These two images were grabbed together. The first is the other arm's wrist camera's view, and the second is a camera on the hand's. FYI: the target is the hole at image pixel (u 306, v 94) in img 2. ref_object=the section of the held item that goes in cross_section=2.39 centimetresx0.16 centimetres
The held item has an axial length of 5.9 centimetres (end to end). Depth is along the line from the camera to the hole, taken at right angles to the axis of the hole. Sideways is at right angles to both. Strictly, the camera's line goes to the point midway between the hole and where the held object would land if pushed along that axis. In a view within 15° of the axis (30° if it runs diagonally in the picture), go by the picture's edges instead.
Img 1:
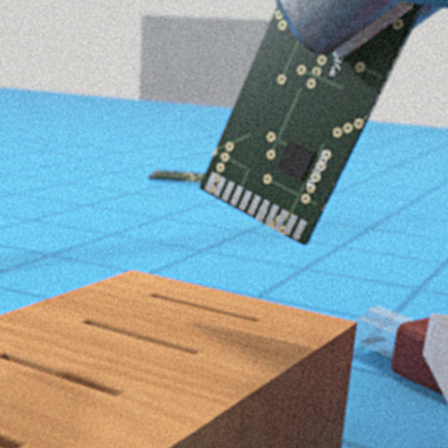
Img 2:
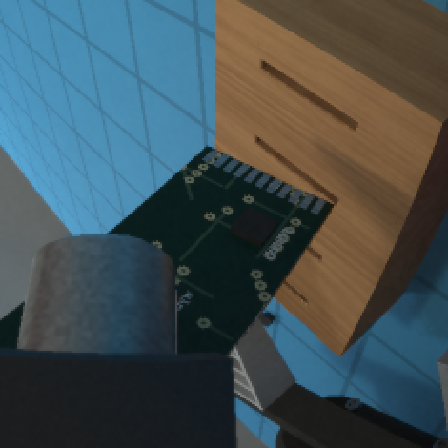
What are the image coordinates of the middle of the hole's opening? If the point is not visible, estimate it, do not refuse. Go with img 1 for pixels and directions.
(203, 306)
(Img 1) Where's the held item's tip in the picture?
(251, 216)
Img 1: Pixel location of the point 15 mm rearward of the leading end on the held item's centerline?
(286, 139)
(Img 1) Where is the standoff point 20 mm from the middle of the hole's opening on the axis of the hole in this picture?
(209, 206)
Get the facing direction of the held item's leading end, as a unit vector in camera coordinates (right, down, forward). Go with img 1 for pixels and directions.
[-0.38, 0.86, 0.33]
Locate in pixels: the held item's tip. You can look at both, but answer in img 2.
(268, 177)
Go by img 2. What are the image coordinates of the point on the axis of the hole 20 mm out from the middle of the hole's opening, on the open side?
(229, 145)
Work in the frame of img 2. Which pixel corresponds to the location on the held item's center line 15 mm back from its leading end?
(221, 230)
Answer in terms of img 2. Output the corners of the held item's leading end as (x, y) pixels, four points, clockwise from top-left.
(207, 144), (334, 203), (332, 210), (206, 152)
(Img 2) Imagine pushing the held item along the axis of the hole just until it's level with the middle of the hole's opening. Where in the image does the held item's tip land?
(343, 121)
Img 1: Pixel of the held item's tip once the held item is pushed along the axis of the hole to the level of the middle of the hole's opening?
(243, 317)
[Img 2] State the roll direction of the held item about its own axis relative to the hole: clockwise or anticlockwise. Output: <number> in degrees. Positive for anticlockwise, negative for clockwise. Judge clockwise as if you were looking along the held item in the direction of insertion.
0
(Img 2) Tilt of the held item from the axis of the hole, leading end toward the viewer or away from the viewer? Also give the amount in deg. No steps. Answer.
18 degrees away
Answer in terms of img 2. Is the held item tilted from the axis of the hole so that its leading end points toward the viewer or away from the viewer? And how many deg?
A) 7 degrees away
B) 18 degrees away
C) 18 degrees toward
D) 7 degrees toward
B
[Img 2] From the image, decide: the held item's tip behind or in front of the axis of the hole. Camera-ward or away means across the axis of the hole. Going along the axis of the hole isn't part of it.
in front
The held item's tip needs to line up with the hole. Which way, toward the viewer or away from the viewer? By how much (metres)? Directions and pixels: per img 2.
0.0046 m away
